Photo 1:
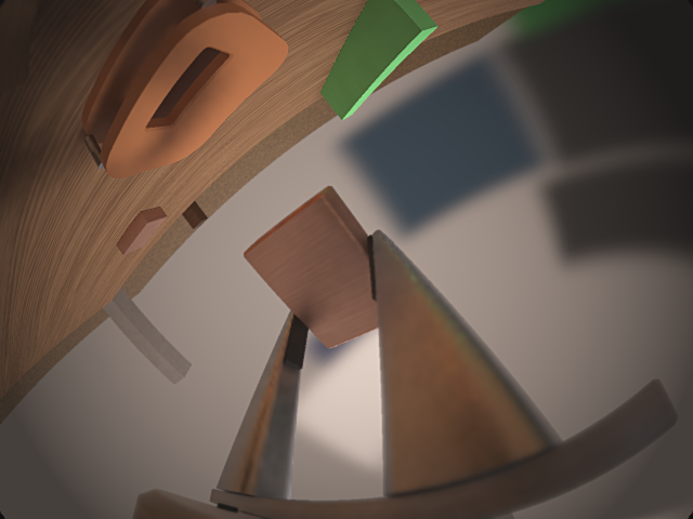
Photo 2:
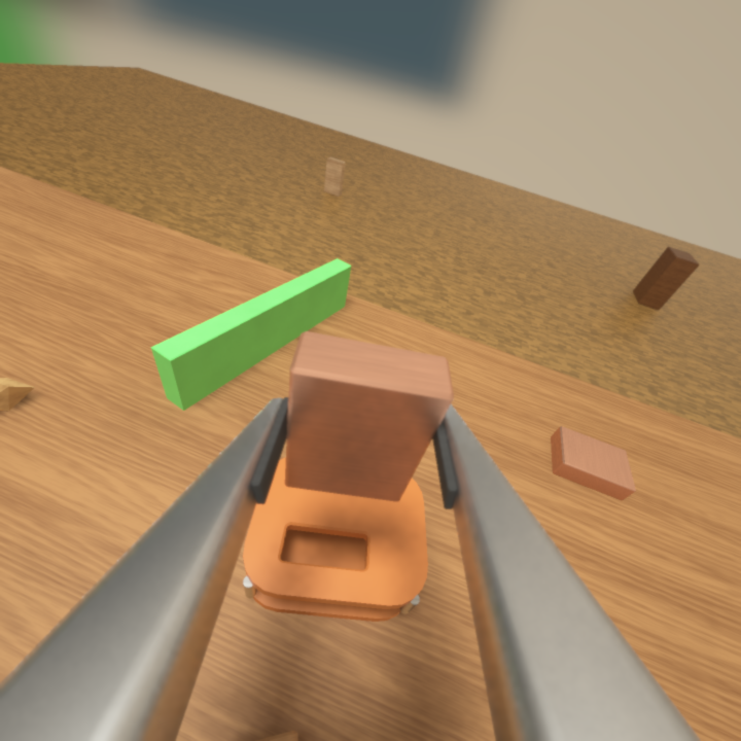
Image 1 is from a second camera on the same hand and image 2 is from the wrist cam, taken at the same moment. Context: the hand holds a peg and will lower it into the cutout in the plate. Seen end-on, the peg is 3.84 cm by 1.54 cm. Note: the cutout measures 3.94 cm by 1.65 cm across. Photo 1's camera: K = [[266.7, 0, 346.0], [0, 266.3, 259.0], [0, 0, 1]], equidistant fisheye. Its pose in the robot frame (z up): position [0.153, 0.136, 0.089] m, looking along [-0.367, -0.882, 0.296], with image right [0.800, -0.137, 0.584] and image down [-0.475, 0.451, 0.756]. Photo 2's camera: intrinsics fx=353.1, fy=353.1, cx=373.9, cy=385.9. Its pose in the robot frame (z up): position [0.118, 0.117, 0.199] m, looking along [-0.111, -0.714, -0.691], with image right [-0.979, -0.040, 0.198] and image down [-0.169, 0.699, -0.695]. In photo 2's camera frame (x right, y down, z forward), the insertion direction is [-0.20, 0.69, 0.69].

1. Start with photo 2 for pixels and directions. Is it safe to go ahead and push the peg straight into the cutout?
Yes. It's lined up and straight, so slide it straight in.

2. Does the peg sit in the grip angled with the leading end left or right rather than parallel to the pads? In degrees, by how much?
left, 11°

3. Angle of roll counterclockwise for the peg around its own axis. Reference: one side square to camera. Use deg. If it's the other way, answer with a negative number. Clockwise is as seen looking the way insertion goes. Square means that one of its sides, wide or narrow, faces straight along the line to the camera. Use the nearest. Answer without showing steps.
8
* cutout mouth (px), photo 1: (186,91)
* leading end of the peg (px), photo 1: (284,219)
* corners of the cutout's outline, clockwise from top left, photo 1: (207,47), (232,56), (172,127), (145,130)
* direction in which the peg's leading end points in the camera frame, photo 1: [-0.58, -0.76, -0.30]
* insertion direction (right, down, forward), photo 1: [-0.58, -0.76, -0.30]
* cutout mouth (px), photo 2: (326,546)
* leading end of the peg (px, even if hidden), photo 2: (345,475)
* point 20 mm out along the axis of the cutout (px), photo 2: (331,528)
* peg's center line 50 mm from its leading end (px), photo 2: (374,368)
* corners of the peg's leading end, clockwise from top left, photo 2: (295,451), (396,466), (396,500), (287,485)
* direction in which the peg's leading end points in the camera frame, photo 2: [-0.20, 0.69, 0.69]
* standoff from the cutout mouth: 63.1 mm
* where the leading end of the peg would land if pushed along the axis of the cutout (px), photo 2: (326,545)
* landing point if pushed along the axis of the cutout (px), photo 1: (186,91)
